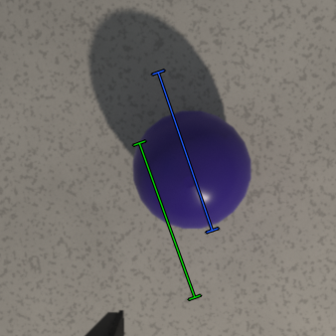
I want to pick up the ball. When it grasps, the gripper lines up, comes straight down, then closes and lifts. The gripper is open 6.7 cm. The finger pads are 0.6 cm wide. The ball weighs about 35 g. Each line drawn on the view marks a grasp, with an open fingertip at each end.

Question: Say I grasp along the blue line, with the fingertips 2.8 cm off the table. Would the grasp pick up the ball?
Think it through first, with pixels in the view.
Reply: Open fingertips: [158, 72] and [212, 230]
Way in: clear.
The fingers overlap it by 2.0 cm from their tips.
Width at the pads: 4.6 cm
Once gripped, the pads press on it about 10° from head-on.
Weight: about 35 g
Center of mass: [192, 169], 0.0 cm horizontally from the middle of where it's gripped
The pads can hold that.
Answer: Yes.
